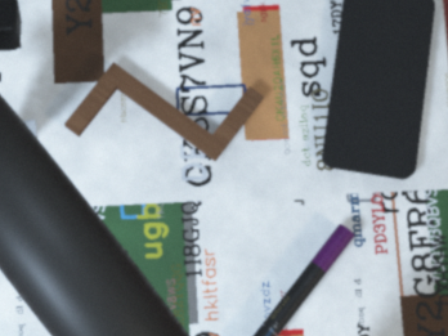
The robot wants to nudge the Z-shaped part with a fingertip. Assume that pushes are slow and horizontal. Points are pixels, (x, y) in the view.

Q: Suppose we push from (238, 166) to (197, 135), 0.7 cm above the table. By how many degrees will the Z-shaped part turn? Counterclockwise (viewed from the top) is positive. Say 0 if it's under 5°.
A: 0
